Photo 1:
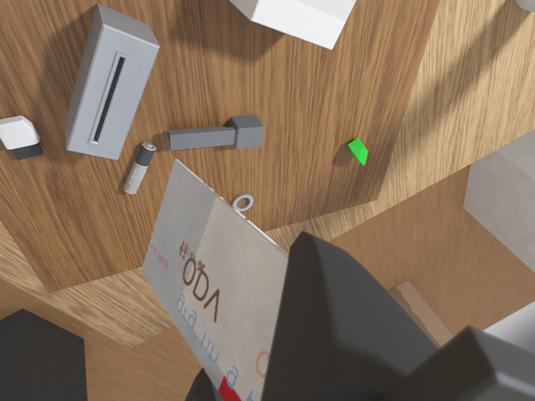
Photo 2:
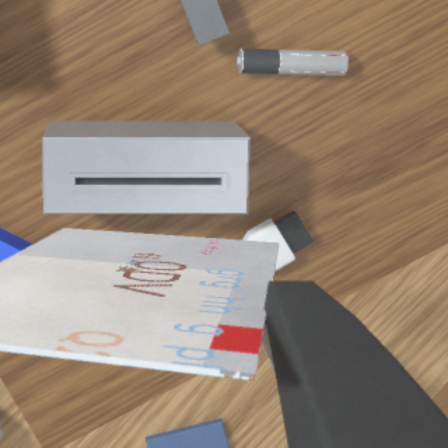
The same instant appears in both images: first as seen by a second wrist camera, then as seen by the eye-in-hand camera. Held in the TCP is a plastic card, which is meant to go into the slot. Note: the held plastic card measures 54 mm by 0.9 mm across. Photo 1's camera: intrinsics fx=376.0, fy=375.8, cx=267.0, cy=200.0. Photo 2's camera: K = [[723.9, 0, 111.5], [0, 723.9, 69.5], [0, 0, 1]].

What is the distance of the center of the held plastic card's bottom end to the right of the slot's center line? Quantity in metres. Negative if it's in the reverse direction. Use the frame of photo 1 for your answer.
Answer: 0.010
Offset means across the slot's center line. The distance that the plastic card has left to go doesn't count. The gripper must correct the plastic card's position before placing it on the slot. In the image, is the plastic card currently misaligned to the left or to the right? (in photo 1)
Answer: To the right
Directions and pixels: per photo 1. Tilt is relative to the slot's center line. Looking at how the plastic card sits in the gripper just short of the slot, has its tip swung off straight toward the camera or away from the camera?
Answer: Its tip has swung 10° away from the camera.
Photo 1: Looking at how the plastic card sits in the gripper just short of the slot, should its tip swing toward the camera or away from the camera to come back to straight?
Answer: Its tip should swing 10° toward the camera.
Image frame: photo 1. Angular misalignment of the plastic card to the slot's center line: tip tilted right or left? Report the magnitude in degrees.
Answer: Left, 14°
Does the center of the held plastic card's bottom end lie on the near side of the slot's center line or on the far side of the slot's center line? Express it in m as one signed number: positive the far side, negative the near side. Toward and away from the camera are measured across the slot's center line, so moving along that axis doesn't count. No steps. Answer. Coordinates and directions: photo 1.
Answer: 0.005
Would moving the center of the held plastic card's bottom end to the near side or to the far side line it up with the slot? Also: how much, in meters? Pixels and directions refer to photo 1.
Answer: Near side, 0.005 m
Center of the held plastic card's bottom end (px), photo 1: (157, 217)
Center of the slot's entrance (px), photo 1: (108, 102)
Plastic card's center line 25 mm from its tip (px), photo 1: (184, 249)
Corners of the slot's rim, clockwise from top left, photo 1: (120, 57), (125, 58), (97, 142), (92, 141)
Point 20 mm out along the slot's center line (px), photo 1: (111, 120)
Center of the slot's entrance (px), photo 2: (148, 181)
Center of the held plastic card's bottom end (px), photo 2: (167, 236)
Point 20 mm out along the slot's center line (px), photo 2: (151, 196)
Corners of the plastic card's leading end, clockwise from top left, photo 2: (69, 228), (273, 242), (273, 245), (69, 231)
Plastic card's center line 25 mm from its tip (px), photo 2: (146, 257)
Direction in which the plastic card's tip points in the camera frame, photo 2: [0.26, 0.04, 0.97]
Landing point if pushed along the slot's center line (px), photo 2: (148, 152)
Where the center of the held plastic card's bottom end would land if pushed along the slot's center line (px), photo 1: (128, 108)
